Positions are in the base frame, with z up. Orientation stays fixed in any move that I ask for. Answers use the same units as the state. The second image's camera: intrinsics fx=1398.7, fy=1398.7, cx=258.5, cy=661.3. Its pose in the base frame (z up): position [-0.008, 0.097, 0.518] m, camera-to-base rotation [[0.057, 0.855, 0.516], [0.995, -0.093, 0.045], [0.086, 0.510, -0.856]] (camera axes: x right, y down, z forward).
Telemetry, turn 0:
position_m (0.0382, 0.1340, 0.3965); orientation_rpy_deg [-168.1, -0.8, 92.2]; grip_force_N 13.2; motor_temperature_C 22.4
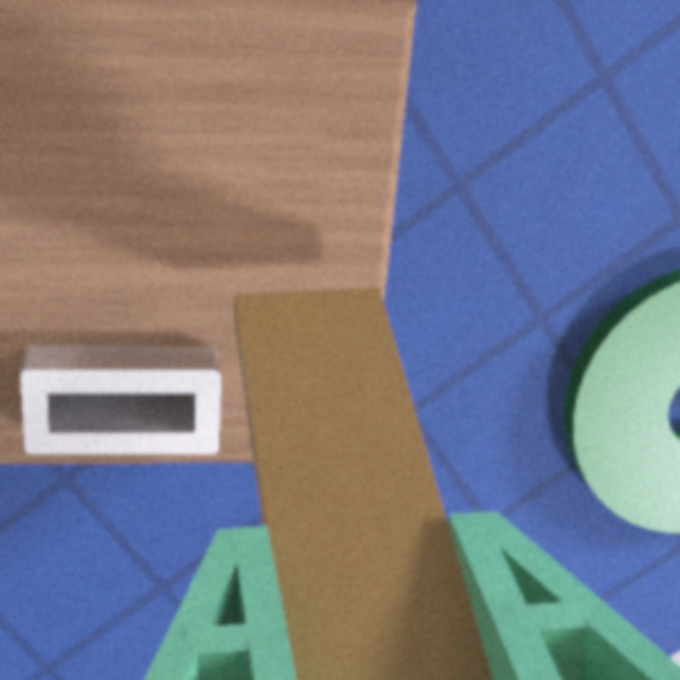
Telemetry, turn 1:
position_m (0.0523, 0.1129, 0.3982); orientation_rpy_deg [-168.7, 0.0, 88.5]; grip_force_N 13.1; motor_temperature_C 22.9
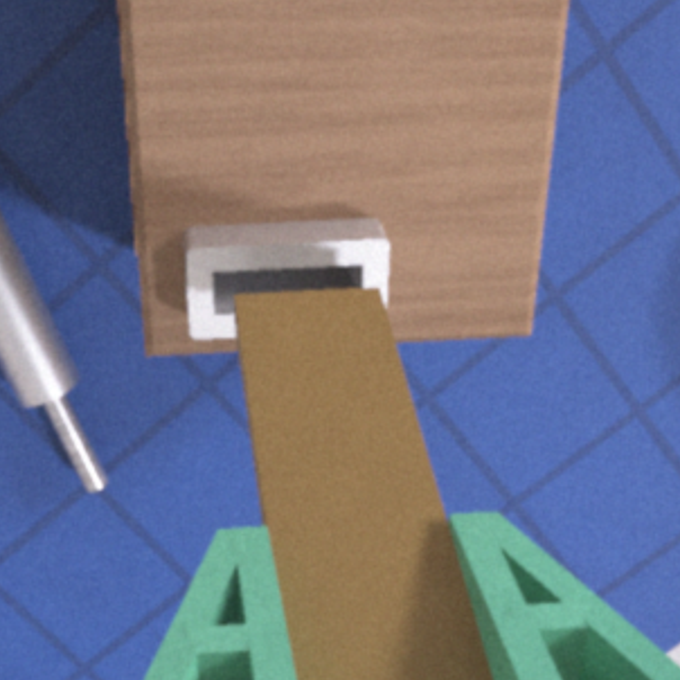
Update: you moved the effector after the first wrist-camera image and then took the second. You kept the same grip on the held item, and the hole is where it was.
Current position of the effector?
(0.0523, 0.1129, 0.3982)

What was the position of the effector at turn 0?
(0.0382, 0.1340, 0.3965)

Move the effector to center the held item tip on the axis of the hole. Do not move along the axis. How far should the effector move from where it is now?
(0.0006, -0.0015, -0.0001)
